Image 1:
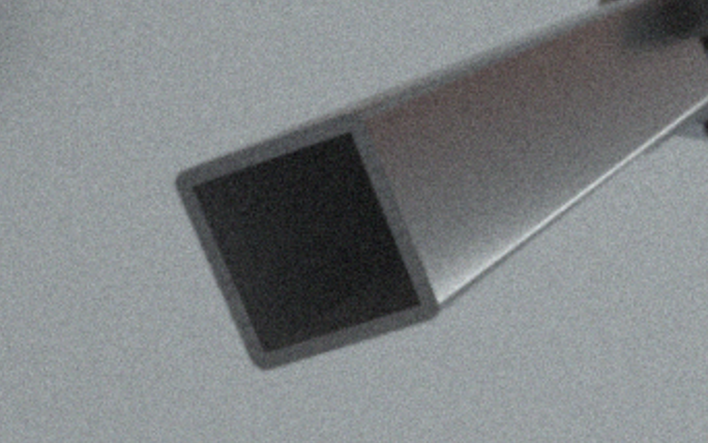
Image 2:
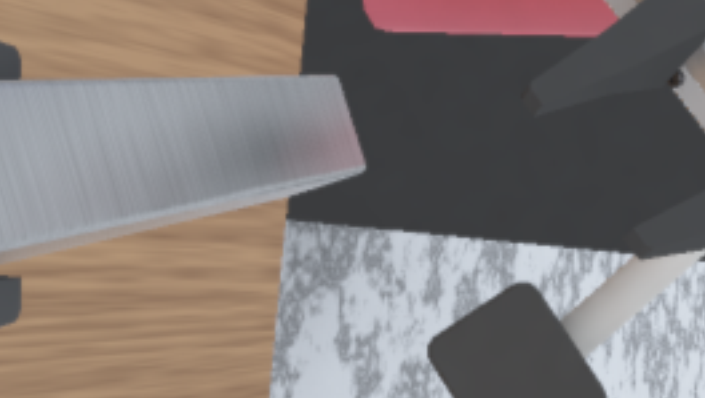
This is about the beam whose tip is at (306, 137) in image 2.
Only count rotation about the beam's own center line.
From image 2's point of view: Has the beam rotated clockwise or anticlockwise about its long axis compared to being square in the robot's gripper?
anticlockwise
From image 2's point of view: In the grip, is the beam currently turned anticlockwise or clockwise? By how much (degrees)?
anticlockwise, 16.8 deg
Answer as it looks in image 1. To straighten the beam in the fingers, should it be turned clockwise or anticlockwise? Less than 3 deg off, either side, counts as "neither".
anticlockwise
